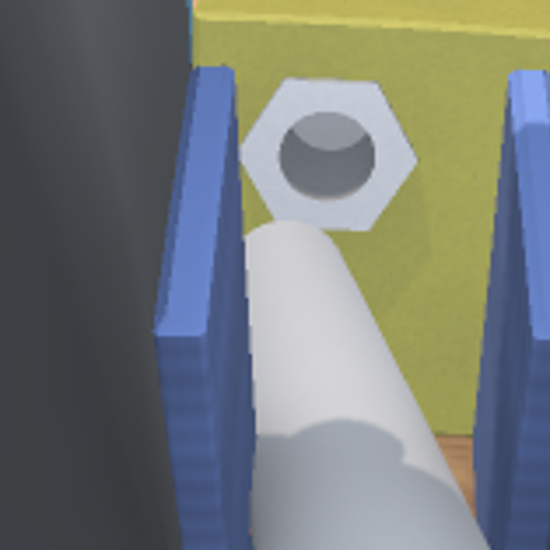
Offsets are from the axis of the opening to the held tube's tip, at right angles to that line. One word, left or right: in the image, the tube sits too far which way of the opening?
left

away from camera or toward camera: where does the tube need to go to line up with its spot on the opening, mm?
away from camera, 2.9 mm

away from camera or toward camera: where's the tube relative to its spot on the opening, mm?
toward camera, 2.9 mm

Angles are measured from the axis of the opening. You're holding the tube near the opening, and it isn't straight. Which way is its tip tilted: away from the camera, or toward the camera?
away

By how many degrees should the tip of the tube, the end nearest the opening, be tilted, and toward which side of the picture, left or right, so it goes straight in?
5° to the right

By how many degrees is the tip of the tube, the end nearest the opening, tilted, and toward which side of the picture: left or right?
5° to the left
